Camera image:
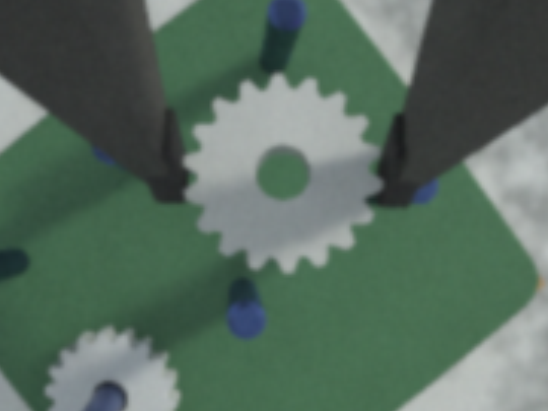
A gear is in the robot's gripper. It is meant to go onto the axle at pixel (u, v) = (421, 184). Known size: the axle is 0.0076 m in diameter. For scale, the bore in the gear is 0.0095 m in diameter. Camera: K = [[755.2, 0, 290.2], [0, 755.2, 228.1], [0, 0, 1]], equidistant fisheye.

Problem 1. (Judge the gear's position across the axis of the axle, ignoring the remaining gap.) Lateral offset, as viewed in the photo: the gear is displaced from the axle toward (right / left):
Left
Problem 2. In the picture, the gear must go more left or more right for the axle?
More right
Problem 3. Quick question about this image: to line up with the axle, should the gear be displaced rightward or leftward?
It should be displaced rightward.
